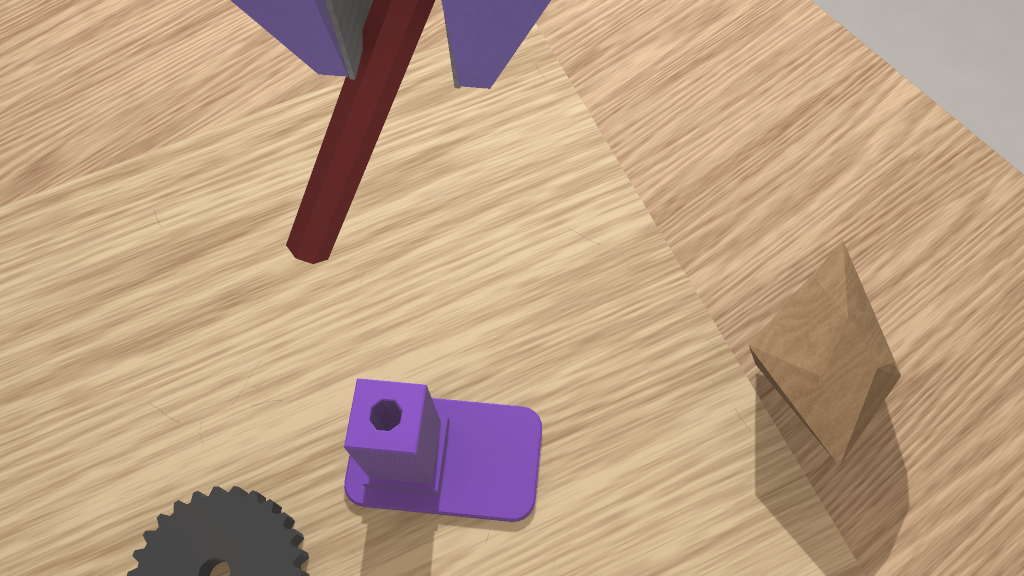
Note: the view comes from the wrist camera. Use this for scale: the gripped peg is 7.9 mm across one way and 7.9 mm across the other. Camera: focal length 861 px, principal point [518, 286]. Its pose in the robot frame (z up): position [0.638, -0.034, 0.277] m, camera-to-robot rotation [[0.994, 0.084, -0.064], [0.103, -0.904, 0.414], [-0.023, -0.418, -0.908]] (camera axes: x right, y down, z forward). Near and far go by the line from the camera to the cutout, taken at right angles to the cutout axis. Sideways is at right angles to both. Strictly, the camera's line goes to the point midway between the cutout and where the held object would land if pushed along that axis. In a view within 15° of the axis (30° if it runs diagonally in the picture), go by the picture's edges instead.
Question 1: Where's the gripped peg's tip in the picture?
[309, 246]
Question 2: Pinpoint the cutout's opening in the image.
[385, 415]
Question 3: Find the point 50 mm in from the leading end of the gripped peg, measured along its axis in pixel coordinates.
[395, 22]
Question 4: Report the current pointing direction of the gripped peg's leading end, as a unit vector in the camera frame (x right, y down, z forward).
[-0.41, 0.62, 0.67]
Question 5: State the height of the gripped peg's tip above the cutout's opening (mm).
89.9 mm
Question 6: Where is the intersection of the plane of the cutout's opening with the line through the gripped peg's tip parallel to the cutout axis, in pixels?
[387, 394]
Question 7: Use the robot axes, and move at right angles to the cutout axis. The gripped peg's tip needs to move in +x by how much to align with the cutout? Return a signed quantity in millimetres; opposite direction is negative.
0.4
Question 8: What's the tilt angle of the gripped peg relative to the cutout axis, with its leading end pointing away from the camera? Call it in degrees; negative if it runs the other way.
-1.4
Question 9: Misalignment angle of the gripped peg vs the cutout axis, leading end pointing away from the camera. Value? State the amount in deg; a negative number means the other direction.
-1.4
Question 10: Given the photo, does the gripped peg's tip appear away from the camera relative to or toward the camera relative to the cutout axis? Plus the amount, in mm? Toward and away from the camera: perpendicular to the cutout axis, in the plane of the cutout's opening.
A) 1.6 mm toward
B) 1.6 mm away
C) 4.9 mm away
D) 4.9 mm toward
C
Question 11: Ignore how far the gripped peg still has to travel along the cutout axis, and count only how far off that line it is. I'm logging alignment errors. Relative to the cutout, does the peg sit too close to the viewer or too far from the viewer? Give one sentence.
It sits too far from the viewer.
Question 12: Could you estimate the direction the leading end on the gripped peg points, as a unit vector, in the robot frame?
[-0.40, -0.33, -0.86]
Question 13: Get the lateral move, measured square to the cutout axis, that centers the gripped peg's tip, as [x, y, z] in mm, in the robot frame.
[0.4, -5.9, 0.0]
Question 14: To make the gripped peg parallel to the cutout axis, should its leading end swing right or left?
right
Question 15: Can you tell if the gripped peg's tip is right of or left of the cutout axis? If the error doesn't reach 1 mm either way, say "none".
right
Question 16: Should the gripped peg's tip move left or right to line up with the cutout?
left
